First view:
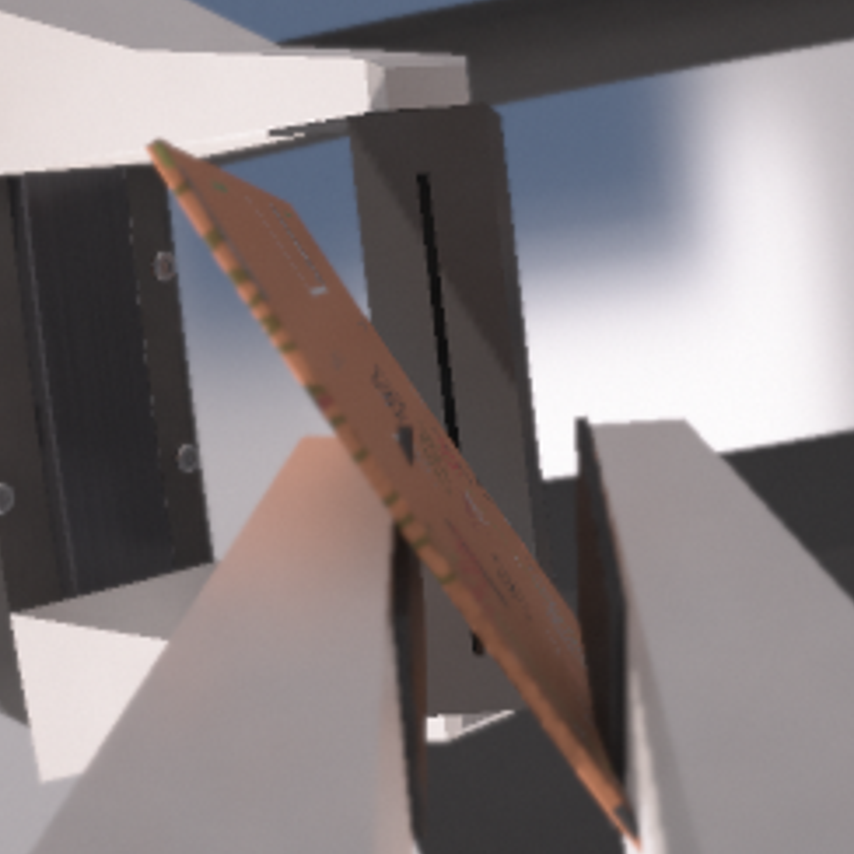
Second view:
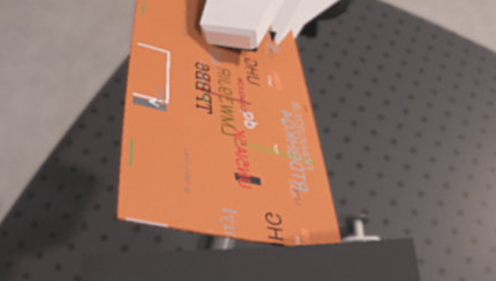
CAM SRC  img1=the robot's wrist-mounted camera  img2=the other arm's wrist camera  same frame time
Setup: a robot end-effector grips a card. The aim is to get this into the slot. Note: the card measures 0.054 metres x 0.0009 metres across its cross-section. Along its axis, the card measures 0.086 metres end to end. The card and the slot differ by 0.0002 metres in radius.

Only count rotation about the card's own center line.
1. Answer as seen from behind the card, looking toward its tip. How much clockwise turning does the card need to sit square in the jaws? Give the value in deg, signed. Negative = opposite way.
+31
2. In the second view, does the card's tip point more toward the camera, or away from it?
Toward
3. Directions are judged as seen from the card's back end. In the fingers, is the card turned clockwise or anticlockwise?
Anticlockwise
